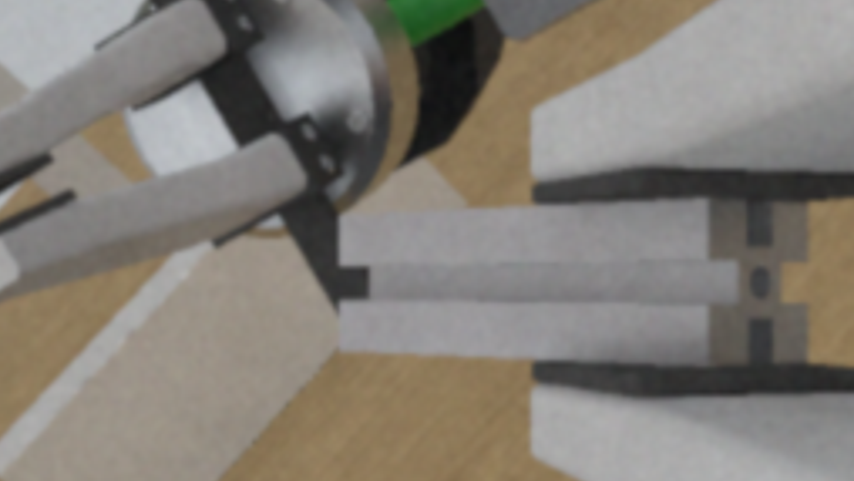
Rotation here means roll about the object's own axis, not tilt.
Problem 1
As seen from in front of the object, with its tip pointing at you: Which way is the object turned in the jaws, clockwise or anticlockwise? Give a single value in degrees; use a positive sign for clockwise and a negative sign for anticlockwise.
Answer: 0
